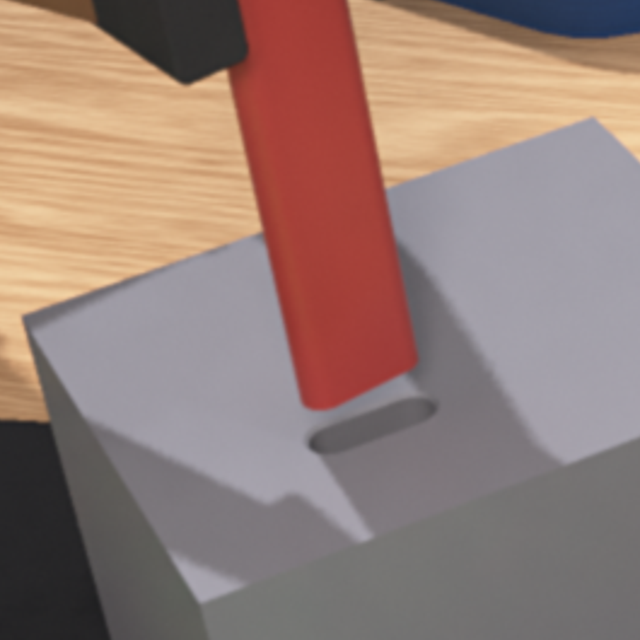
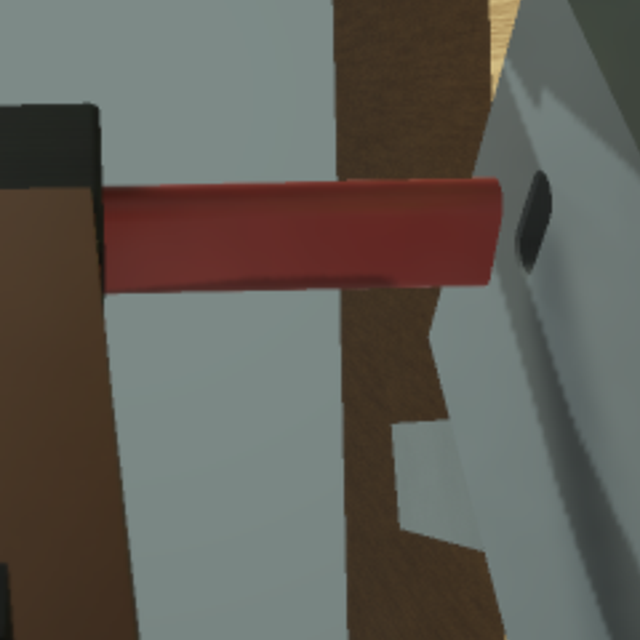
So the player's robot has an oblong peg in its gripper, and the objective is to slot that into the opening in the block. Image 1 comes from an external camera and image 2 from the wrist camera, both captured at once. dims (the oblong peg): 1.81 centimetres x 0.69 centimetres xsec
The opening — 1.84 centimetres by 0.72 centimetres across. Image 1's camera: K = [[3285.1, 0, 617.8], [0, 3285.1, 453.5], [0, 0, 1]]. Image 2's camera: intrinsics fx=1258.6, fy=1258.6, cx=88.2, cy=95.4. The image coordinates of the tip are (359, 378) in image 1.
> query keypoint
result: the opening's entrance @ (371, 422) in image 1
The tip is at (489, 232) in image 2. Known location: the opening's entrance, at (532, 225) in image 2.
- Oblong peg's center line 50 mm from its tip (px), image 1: (292, 58)
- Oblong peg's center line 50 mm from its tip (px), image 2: (148, 239)
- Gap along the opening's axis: 7 mm
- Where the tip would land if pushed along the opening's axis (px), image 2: (534, 231)
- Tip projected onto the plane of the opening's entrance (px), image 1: (368, 418)

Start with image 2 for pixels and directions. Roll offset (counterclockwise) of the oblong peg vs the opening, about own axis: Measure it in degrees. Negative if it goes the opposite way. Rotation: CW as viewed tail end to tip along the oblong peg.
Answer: 11

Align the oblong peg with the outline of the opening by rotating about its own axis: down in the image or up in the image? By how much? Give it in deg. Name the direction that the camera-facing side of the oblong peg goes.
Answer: Down, 11 degrees

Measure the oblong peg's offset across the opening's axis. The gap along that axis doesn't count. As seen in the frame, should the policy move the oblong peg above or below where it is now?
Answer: Above

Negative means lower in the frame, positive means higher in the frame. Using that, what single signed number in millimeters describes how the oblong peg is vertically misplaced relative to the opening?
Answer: -1 mm

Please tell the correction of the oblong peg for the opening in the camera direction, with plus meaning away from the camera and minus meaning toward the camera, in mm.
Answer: +1 mm

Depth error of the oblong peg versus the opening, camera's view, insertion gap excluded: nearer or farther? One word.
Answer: nearer
